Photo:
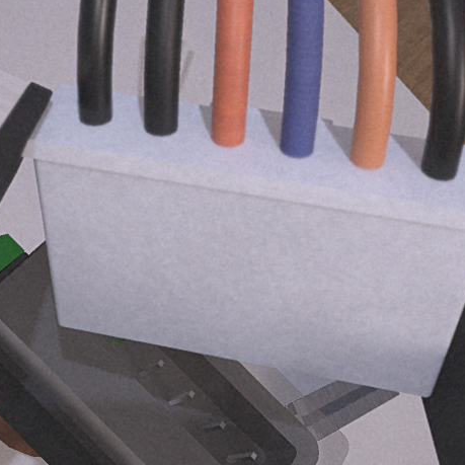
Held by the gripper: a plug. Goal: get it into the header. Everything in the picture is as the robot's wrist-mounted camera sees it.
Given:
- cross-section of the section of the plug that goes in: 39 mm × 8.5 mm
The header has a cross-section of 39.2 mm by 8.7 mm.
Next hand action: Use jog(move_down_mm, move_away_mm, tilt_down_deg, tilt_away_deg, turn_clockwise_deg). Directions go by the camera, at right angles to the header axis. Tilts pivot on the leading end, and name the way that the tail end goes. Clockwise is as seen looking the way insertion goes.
jog(1.9, 1.1, 32, 8, 21)
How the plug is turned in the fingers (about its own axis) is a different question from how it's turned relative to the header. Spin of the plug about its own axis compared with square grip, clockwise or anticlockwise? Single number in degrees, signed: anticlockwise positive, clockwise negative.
-7.8
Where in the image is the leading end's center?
(244, 328)
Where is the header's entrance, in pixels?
(180, 377)
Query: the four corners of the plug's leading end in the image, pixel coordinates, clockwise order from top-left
(86, 267), (426, 329), (431, 400), (55, 326)
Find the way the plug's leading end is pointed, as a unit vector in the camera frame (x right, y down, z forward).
[-0.06, 0.84, 0.54]
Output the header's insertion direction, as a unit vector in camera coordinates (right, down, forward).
[-0.43, 0.48, 0.76]
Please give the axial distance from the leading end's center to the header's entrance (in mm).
24.5
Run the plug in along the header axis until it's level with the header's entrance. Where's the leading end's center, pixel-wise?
(167, 366)
